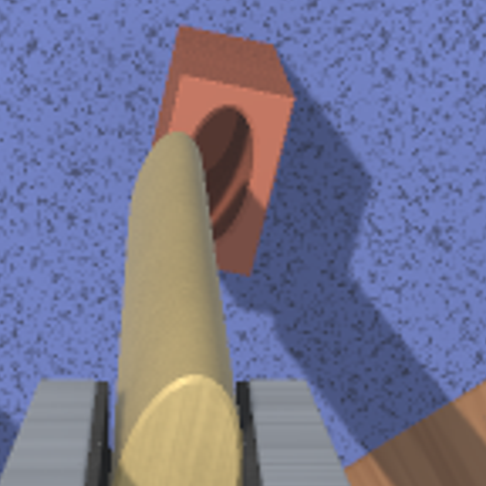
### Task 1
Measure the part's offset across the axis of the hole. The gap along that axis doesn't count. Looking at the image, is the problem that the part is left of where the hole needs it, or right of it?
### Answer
It's left of it.
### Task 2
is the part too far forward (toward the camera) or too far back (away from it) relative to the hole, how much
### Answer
too far forward, 2.0 mm
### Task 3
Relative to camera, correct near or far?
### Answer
Far
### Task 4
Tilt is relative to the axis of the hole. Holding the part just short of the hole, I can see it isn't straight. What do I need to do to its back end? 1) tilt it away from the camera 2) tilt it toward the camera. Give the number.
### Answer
1
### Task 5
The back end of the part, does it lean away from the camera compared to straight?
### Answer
No
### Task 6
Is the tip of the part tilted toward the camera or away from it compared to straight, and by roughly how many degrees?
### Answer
Away from the camera, 2°
